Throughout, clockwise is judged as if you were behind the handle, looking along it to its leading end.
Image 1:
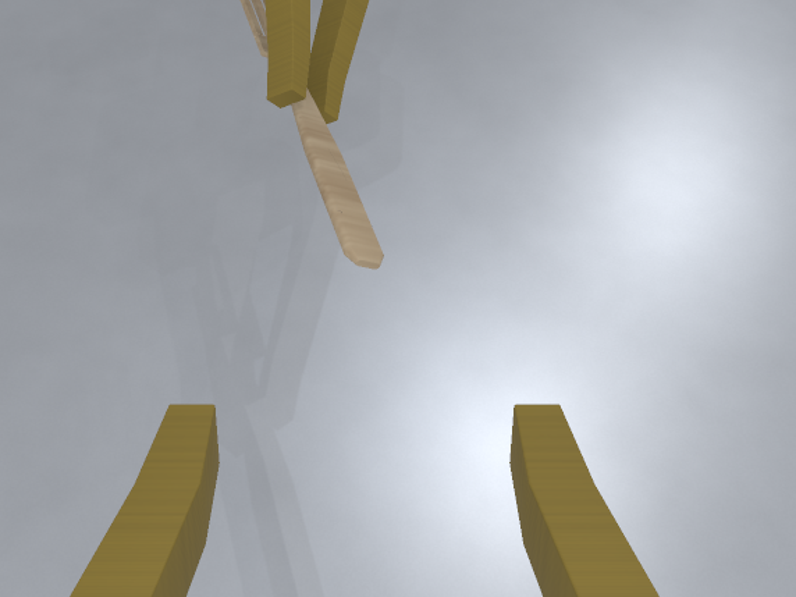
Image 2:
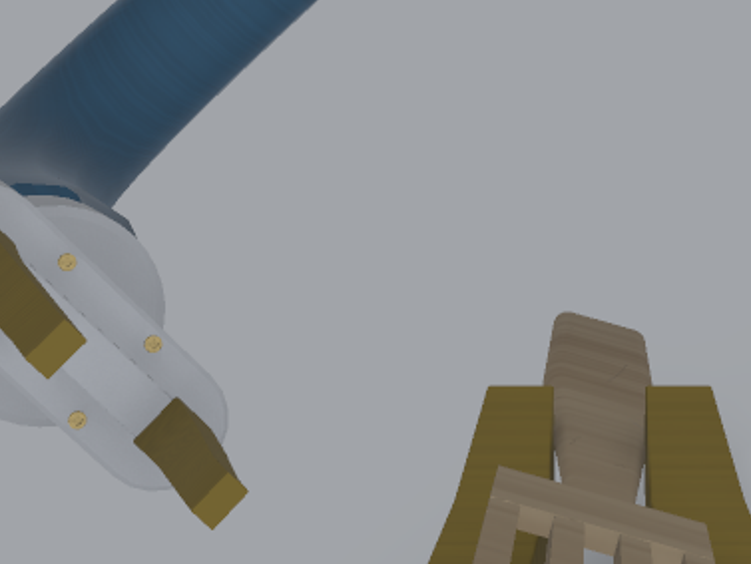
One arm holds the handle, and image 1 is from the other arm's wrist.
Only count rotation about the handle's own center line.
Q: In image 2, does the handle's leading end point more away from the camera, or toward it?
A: Away

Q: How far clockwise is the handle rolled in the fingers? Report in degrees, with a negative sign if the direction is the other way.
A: 16

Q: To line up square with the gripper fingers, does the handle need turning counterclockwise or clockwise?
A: Counterclockwise
